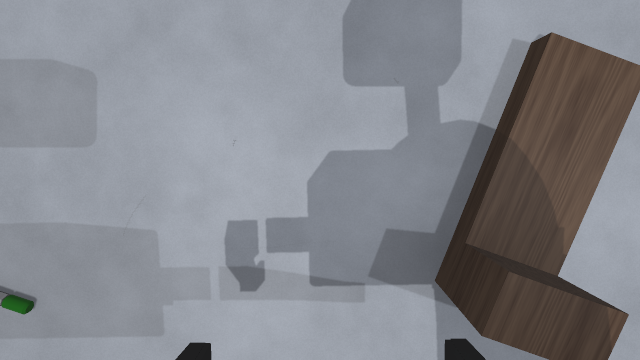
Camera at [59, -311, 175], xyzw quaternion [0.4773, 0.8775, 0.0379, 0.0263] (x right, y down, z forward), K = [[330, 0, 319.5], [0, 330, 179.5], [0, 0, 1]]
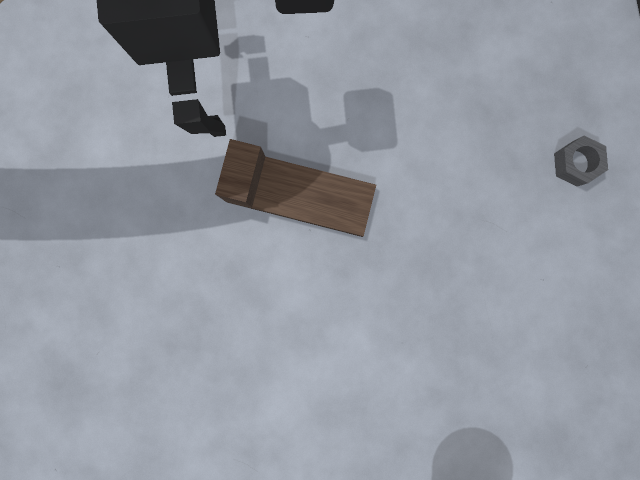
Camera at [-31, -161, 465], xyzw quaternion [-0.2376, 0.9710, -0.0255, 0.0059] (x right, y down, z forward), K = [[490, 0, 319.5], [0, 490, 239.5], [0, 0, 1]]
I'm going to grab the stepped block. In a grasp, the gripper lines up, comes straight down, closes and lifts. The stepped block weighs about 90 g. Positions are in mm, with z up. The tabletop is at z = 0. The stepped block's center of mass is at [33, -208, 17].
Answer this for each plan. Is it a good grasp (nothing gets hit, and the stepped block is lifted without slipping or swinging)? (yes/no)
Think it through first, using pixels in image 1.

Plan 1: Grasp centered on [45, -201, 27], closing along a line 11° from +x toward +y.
Open fingertips: [500, 344] and [587, 159]
Their height above the table: 27 mm
Way in: clear.
The fingers overlap it by 26 mm from their tips.
Width at the pads: 26 mm
Once gripped, the pads press on it head-on.
Weight: about 90 g
Center of mass: [530, 219], 35 mm horizontally from the middle of where it's gripped
The pads can hold that.
Answer: yes
